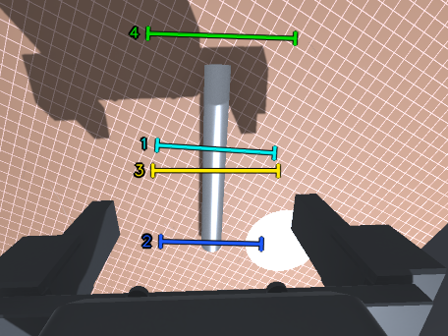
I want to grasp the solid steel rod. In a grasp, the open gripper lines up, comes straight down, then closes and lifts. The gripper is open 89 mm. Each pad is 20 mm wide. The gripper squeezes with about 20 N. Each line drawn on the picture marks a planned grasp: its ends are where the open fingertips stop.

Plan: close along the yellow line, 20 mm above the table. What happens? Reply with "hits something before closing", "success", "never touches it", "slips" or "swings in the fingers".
never touches it
